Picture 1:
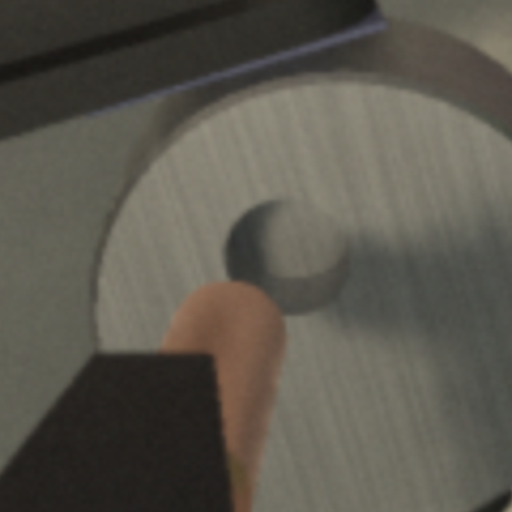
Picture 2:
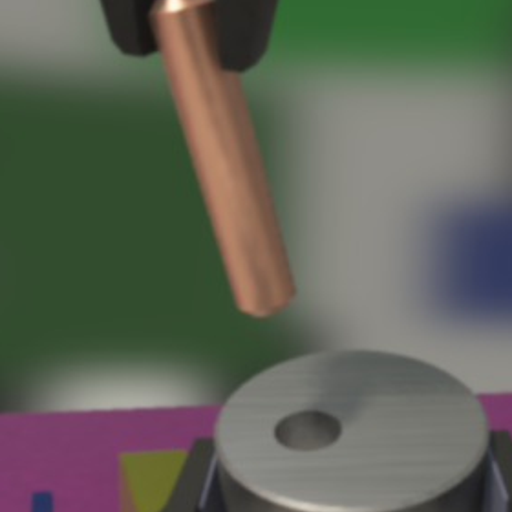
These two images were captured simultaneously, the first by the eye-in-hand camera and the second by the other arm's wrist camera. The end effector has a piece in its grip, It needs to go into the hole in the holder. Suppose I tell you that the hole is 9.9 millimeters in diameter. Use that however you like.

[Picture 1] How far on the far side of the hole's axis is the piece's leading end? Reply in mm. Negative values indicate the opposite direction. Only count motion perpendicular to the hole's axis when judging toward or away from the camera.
-2.8

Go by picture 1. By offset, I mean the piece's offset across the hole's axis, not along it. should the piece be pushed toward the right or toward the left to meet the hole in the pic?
toward the right

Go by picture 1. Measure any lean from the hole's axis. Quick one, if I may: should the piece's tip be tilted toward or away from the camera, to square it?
Toward

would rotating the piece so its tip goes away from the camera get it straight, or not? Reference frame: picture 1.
no
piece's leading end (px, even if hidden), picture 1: [230, 332]
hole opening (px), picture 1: [287, 258]
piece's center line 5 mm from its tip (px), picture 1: [224, 350]
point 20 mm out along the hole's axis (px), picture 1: [270, 370]
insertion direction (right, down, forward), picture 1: [0.02, -0.40, 0.92]
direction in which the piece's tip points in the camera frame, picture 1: [0.01, -0.21, 0.98]
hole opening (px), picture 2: [308, 430]
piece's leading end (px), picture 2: [269, 307]
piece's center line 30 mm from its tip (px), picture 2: [200, 65]
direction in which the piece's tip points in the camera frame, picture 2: [0.21, 0.86, 0.46]
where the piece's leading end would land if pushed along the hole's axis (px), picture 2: [280, 437]
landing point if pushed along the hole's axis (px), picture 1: [253, 218]

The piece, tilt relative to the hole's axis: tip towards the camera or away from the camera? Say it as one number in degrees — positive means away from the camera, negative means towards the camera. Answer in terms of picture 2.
-4

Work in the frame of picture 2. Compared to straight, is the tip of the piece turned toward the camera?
Yes

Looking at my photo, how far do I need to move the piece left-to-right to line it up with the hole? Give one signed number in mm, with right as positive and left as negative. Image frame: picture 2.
+4.0 mm

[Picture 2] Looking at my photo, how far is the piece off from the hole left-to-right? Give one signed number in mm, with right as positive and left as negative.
-4.0 mm
